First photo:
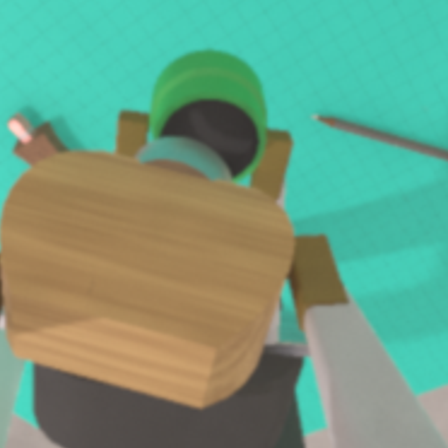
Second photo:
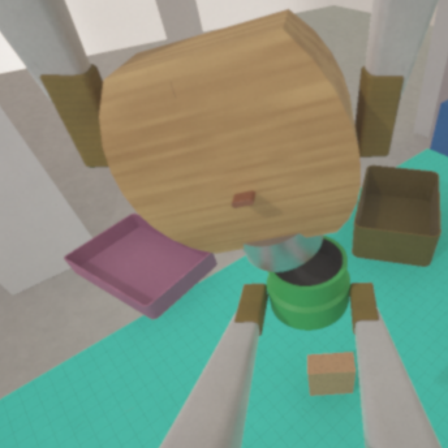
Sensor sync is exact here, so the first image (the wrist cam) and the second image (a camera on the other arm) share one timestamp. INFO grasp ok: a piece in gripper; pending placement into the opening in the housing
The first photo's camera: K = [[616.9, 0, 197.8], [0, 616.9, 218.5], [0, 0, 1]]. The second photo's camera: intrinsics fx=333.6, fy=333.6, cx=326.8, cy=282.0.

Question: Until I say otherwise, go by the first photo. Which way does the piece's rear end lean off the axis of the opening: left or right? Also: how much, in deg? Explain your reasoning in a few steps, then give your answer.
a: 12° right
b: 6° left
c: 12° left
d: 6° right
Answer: Tip at x=181, y=180
50 mm back along its center line: x=122, y=321
If it were straight, that would be at x=177, y=330
The difference has a component of 55.0 px left
At about 5.17 px/mm, that's 55.0 / 5.17 = 10.6 mm
Its rear end leans asin(10.6 / 50) = 12° that way, so its tip points right
Final answer: c
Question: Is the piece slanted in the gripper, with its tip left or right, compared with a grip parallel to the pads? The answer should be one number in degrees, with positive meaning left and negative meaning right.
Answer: -16
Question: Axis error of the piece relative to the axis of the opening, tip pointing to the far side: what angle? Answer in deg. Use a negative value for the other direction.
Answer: 1
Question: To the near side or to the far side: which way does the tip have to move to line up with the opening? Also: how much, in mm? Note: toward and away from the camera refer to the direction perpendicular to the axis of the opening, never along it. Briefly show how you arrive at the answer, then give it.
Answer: The first photo: tip at x=181, y=180, opening at x=209, y=143
The second photo: tip at x=285, y=243, opening at x=307, y=259
Let g be the gap along the axis, d the offset away from the first photo's camera, and s the offset to the right in the first photo
s ≈ -7.2 mm
In the first photo it looks 9.1 mm out along the axis: 0.53 g + 0.85 d + 0.03 s = 9.1
In the second photo it looks 5.6 mm out along the axis: 0.72 g - 0.69 d + 0.05 s = 5.6
Solving: g = 11.8 mm, d = 3.6 mm
Final answer: near side, 3.6 mm
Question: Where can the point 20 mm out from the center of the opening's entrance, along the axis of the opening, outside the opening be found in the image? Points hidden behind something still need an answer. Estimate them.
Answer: x=210, y=187
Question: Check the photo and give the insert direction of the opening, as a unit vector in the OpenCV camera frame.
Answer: [0.00, -0.63, 0.78]
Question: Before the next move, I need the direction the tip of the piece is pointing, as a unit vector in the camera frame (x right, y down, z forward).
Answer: [0.21, -0.59, 0.78]
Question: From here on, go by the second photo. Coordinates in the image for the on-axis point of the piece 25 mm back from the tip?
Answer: x=258, y=179
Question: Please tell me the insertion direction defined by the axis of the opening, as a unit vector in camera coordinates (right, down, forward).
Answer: [0.00, 0.67, 0.75]
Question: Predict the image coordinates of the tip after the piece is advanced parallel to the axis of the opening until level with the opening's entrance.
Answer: x=288, y=268
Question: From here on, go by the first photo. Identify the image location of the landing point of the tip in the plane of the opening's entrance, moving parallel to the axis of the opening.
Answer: x=182, y=155
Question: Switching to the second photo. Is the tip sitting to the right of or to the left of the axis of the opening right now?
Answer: left
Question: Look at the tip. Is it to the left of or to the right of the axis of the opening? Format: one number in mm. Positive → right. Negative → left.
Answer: -7.1
